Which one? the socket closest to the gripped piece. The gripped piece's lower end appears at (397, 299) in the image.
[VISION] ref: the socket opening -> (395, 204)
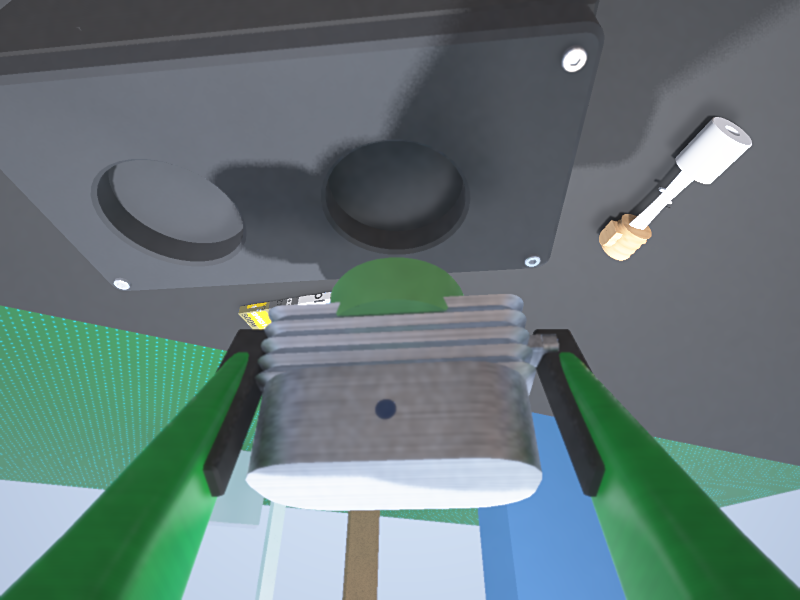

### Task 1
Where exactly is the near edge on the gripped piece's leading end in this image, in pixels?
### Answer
(397, 257)
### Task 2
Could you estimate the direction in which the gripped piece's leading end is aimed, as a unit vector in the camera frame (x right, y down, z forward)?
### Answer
[0.00, -0.81, 0.59]
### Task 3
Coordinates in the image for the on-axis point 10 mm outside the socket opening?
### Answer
(395, 233)
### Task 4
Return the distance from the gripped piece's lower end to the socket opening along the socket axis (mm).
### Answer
23.7
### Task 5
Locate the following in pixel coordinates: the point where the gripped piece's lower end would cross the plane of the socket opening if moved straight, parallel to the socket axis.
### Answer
(398, 226)
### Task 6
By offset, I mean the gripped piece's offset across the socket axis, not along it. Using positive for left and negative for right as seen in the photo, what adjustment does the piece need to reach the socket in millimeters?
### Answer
+0.7 mm
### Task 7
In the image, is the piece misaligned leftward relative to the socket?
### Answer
No
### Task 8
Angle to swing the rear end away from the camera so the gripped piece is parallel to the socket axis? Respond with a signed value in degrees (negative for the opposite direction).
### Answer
0
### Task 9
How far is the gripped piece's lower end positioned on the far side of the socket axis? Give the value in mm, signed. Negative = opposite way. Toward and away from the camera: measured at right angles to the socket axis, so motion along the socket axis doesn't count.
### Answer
7.6
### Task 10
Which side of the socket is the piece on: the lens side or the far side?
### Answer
the far side
